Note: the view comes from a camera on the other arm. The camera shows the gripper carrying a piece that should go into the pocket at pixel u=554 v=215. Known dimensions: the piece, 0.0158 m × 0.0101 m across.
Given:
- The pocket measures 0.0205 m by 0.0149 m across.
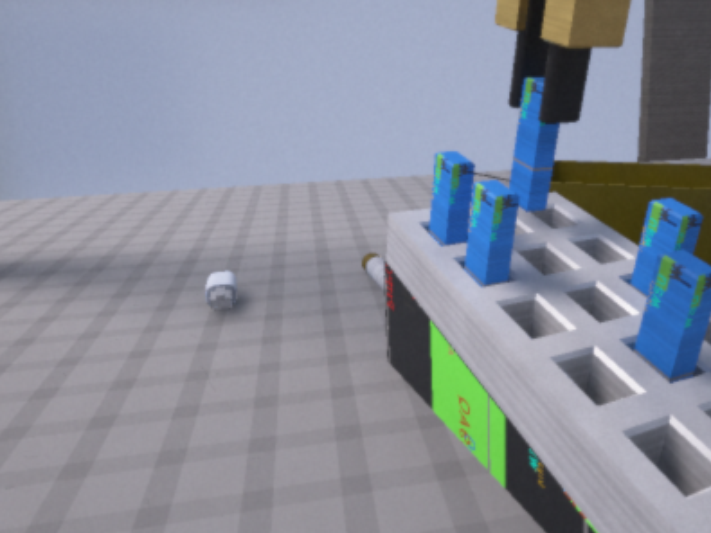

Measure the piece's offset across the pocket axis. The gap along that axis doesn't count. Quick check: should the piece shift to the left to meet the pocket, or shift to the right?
It should shift to the right.
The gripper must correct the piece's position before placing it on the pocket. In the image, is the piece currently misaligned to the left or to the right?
To the left
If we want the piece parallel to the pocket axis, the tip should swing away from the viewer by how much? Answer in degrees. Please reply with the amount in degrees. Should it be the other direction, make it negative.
2
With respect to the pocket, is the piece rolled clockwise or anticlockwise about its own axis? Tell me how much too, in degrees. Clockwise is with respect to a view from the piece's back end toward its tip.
0 degrees
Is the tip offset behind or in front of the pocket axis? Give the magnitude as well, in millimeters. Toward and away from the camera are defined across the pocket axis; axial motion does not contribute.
In front, 8.8 mm
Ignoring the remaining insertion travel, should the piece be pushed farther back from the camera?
Yes.
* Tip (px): (526, 205)
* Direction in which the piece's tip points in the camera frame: [-0.08, 0.92, 0.38]
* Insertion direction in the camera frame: [-0.07, 0.91, 0.41]
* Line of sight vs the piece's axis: 69 degrees
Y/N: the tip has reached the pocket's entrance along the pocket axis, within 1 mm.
No
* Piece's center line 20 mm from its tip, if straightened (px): (532, 163)
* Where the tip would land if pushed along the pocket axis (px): (524, 219)
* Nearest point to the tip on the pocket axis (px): (556, 202)
